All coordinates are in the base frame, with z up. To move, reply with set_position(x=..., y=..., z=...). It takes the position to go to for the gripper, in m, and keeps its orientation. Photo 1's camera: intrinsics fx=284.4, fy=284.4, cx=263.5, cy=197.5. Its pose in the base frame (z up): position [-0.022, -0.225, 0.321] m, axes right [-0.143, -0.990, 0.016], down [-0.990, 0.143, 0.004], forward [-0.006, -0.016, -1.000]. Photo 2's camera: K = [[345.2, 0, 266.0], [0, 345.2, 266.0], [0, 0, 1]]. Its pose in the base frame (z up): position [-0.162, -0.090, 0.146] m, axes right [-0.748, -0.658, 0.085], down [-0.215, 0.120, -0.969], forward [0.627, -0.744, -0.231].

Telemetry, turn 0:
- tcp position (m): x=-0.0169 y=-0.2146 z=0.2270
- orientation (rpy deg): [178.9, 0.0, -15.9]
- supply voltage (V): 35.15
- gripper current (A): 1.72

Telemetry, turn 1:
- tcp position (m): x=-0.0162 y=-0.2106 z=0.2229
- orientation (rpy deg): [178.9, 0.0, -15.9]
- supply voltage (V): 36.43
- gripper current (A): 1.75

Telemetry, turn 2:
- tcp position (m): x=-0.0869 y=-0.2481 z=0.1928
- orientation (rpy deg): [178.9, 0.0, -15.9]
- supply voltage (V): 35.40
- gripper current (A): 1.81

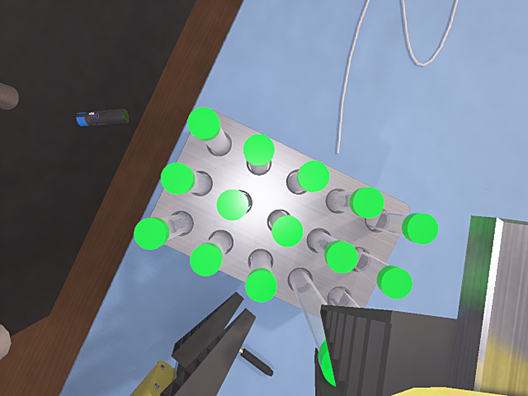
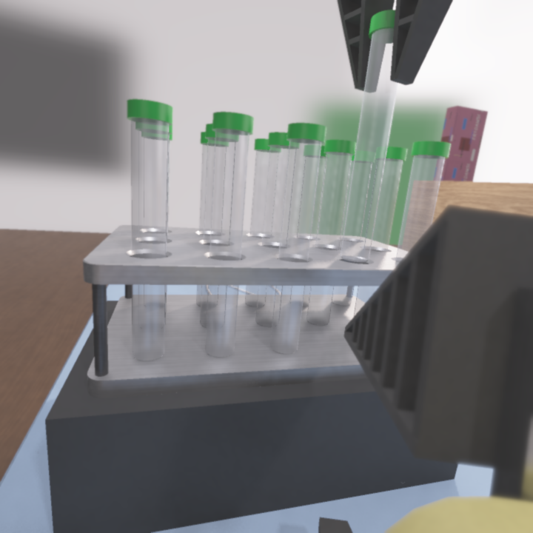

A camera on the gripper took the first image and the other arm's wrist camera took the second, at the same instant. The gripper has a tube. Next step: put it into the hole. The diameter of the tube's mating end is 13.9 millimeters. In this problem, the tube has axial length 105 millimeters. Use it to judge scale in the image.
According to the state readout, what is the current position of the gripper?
x=-0.0869 y=-0.2481 z=0.1928
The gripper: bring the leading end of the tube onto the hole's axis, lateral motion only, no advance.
set_position(x=-0.0869, y=-0.2483, z=0.1928)
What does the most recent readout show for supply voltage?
35.40 V
